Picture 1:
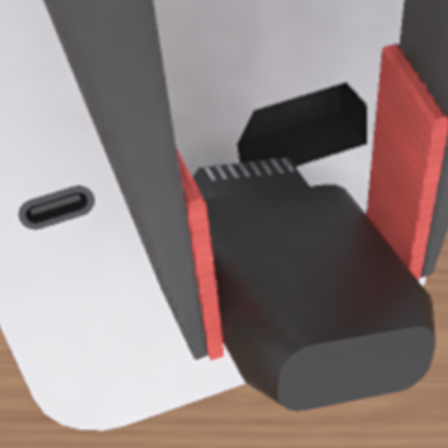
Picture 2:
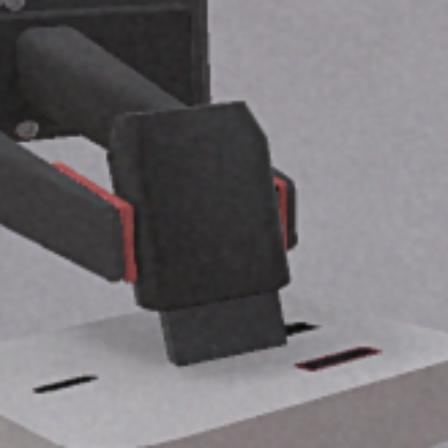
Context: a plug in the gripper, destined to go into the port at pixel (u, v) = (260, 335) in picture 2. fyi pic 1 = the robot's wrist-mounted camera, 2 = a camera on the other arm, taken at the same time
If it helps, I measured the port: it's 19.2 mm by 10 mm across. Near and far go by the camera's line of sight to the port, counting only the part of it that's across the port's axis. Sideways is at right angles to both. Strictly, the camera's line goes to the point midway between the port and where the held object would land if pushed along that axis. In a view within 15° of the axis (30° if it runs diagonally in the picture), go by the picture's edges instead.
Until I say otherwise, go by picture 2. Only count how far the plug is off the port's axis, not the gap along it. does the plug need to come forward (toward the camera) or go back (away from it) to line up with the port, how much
back, 10.0 mm
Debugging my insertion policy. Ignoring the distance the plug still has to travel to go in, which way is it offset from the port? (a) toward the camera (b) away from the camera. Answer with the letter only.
a
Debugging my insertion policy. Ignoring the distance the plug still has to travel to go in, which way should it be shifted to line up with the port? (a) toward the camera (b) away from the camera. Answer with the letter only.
b
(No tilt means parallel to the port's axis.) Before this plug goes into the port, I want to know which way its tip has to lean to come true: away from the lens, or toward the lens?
Away from the lens
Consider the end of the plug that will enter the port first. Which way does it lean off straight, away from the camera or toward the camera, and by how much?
Toward the camera, 2°
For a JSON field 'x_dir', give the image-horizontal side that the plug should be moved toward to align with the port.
right
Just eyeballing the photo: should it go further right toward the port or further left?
It should go further right.
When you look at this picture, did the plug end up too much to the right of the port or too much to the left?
left
